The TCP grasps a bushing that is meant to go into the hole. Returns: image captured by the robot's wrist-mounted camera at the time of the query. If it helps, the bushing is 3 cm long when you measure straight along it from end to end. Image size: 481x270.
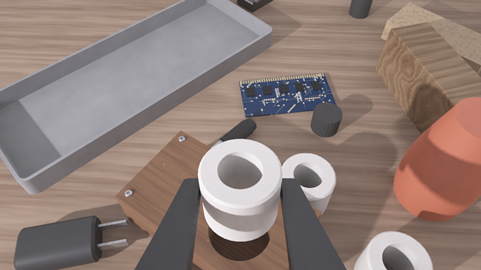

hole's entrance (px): (239, 229)
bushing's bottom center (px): (240, 206)
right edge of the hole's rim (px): (271, 229)
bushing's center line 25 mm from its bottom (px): (240, 176)
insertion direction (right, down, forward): [0.00, 0.61, 0.79]
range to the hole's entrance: 20.9 cm
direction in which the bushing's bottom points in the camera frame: [0.01, 0.65, 0.76]
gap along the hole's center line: 35.3 mm
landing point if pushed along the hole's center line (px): (240, 236)
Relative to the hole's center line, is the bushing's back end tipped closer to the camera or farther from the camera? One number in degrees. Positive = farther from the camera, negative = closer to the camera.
3
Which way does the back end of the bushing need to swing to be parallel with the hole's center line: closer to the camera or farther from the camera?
closer
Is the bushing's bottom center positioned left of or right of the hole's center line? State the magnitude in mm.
right, 0.6 mm
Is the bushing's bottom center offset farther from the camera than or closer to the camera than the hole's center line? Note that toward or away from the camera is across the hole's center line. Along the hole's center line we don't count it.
closer
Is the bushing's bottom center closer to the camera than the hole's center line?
yes
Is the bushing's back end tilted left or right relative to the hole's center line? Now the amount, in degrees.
0°
